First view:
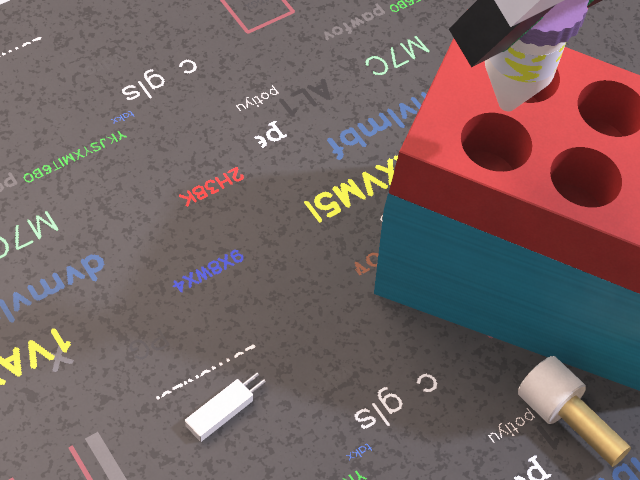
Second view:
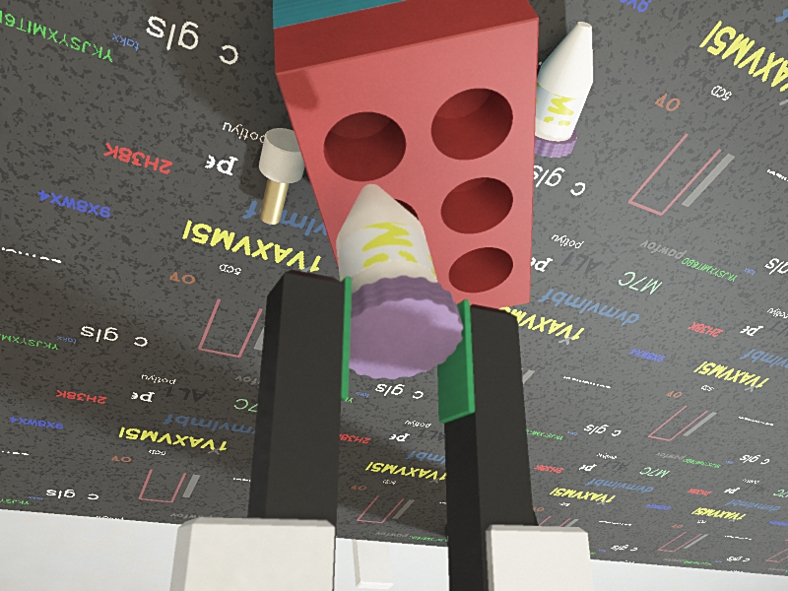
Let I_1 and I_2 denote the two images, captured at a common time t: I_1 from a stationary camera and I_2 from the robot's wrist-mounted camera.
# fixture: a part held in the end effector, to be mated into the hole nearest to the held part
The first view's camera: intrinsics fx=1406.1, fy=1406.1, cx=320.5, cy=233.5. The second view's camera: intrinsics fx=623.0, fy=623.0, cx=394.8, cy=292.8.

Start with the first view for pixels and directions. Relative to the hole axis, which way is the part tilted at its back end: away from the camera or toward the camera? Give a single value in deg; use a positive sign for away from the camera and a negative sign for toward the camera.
0
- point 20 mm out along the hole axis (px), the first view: (510, 102)
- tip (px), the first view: (507, 104)
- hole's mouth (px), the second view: (365, 148)
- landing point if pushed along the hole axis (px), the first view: (493, 142)

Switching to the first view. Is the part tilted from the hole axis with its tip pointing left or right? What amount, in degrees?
1° right
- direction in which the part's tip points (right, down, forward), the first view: [-0.09, 0.54, 0.84]

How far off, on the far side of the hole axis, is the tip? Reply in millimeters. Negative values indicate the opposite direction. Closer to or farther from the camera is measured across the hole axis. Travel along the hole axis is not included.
-0.5
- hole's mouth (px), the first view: (496, 141)
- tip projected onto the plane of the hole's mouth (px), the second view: (362, 146)
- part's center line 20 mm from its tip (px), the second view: (381, 246)
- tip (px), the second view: (371, 192)
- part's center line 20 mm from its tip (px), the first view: (521, 61)
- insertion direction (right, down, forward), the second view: [-0.14, -0.74, 0.65]
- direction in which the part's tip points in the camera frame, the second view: [-0.15, -0.73, 0.67]

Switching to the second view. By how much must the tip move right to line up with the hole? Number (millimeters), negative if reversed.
0.5
